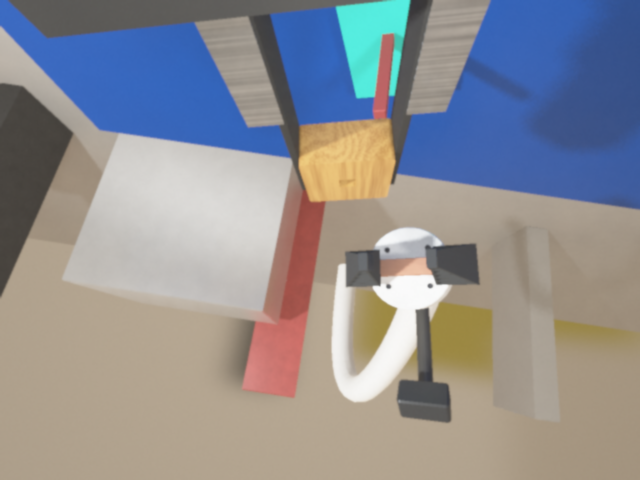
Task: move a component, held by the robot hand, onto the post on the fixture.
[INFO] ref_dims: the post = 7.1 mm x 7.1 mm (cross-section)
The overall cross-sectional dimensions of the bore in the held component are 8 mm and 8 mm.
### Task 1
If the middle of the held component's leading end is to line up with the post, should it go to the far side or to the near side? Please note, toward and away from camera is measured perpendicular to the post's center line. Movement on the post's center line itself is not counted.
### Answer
Far side
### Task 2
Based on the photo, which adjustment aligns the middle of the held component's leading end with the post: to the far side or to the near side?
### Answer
Far side
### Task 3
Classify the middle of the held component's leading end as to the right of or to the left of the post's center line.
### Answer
Left
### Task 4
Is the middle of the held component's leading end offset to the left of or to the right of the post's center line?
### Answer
Left
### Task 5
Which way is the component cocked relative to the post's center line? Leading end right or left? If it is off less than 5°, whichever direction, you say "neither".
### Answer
Left
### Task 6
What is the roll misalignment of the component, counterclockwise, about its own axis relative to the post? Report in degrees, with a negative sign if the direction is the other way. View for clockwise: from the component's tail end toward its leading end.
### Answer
-10
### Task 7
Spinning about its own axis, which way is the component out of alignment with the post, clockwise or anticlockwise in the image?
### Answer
It's out clockwise.
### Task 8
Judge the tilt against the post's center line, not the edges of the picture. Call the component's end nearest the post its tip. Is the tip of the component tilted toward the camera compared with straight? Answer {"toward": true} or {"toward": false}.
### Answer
{"toward": true}
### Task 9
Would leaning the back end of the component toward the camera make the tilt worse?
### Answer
No
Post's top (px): [379, 115]
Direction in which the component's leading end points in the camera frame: [-0.02, -0.96, 0.27]
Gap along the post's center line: 31.9 mm
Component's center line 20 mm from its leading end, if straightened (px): [340, 181]
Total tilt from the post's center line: 10°
